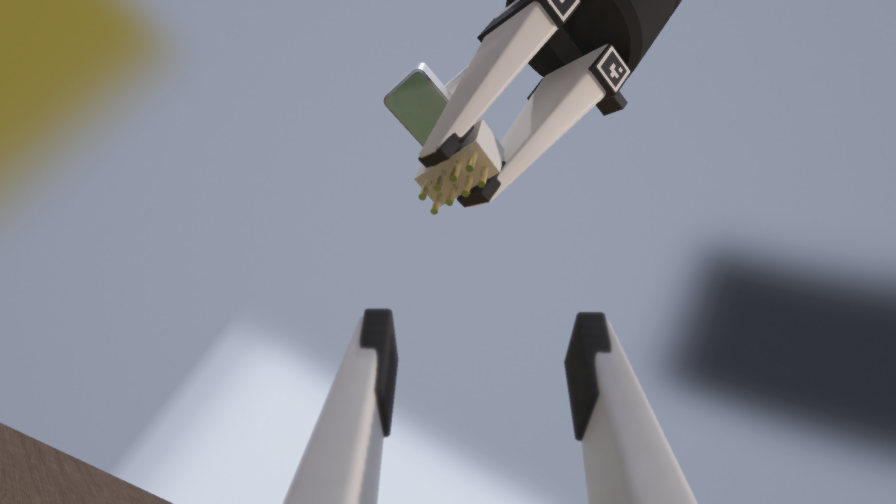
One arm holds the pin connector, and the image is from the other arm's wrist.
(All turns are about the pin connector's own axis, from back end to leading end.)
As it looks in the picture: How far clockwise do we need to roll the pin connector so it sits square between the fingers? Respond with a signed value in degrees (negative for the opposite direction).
-5.5

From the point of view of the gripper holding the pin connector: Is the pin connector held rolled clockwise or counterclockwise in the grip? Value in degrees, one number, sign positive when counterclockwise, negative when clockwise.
+5.5

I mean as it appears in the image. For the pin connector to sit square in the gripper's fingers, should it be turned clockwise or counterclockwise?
Counterclockwise

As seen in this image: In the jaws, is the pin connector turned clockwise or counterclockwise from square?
Clockwise
